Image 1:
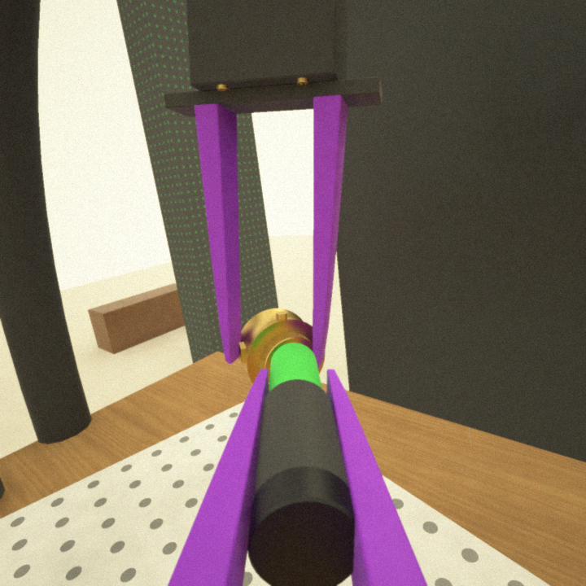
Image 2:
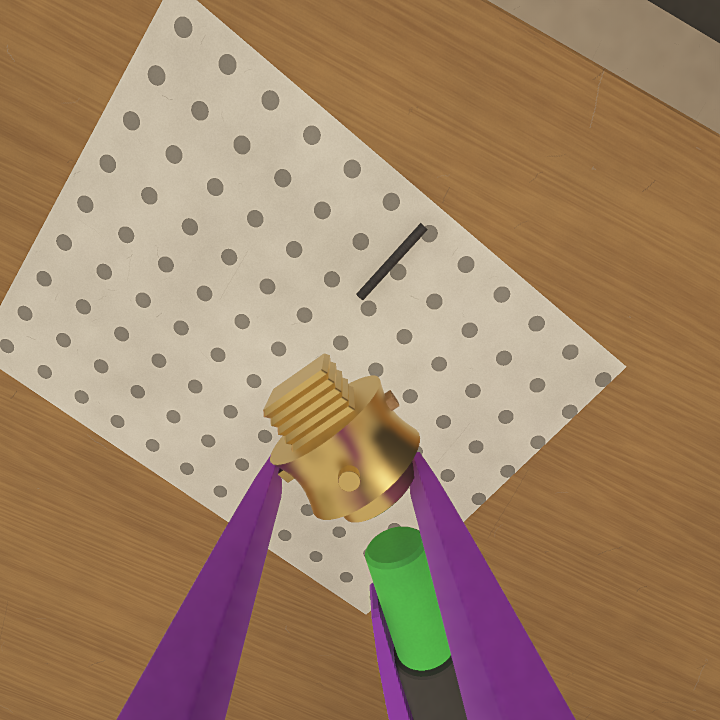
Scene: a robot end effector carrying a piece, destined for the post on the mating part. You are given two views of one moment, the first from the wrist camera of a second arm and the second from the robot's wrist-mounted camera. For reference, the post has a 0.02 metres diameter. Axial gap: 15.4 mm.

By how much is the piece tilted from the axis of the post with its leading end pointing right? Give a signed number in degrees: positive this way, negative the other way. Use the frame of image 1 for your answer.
+19

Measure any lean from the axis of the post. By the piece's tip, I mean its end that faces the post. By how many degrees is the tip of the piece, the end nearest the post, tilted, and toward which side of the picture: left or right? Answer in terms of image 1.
19° to the right

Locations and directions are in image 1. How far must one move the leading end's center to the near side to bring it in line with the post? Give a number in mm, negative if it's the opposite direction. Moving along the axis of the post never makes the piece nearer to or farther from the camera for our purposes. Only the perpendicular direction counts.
+7.7

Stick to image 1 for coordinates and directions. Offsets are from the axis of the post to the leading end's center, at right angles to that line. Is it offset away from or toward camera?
Away

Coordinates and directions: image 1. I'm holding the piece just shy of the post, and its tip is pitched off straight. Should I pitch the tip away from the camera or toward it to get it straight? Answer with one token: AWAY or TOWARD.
TOWARD

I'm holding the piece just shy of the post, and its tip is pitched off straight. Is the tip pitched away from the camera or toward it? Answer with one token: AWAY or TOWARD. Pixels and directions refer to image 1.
AWAY
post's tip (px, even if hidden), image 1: x=293, y=363
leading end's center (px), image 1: x=293, y=365
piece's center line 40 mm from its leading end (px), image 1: x=269, y=339
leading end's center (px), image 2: x=379, y=488
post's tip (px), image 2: x=394, y=543
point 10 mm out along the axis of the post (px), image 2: x=385, y=516
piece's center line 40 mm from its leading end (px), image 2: x=304, y=391
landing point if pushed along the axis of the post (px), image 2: x=392, y=529
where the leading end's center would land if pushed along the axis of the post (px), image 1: x=294, y=379

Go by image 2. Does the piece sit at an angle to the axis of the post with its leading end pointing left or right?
right

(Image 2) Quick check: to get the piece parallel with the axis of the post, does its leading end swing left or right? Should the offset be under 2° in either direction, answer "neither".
left
